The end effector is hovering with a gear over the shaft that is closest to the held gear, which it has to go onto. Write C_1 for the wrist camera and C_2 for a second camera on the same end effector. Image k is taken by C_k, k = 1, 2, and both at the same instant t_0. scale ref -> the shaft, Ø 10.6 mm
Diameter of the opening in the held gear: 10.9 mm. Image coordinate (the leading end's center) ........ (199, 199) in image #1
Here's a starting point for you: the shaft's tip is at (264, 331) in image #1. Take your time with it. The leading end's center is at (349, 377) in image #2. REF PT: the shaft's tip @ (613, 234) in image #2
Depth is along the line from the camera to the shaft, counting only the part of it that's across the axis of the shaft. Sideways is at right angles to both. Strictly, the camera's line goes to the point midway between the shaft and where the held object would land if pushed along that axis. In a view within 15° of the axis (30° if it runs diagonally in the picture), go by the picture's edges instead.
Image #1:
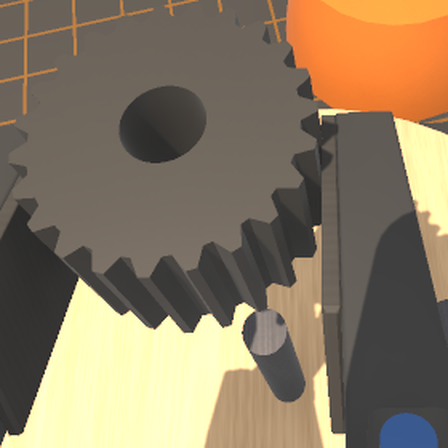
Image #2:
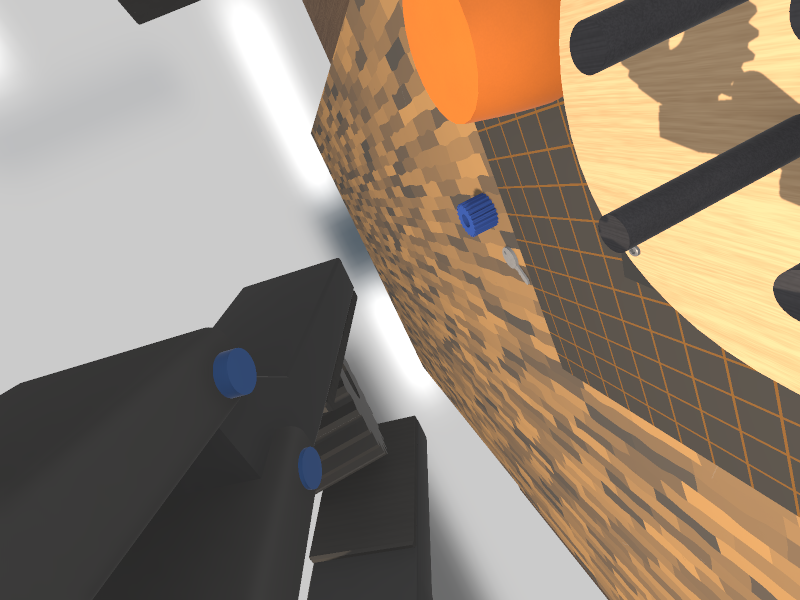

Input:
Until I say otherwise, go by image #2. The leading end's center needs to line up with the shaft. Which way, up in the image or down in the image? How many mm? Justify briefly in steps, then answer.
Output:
Leading end at (349, 377), shaft at (613, 234)
Gap along the axis ≈ 74.8 mm
Pushed straight on, it lands at (613, 236)
Its miss has a component of 2.1 px down in the image
Scale that way ≈ 3.98 px/mm
Offset = 2.1 / 3.98 = 0.5 mm
Answer: 0.5 mm up
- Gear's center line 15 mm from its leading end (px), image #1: (176, 150)
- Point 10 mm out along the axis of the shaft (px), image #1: (259, 319)
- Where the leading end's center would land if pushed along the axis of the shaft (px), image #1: (261, 331)
